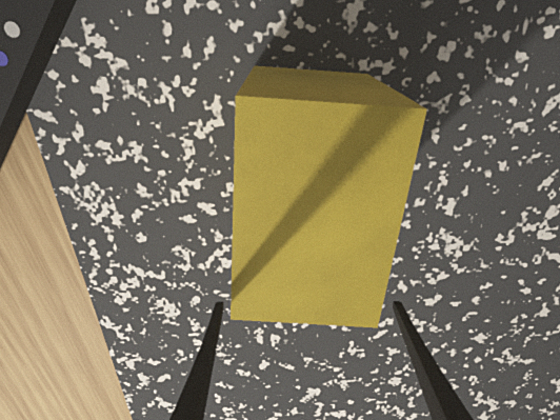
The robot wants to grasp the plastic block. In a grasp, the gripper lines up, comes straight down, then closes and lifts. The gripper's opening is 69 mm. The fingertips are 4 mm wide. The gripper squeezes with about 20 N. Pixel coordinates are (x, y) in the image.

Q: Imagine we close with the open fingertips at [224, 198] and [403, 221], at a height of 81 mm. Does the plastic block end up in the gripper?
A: Yes
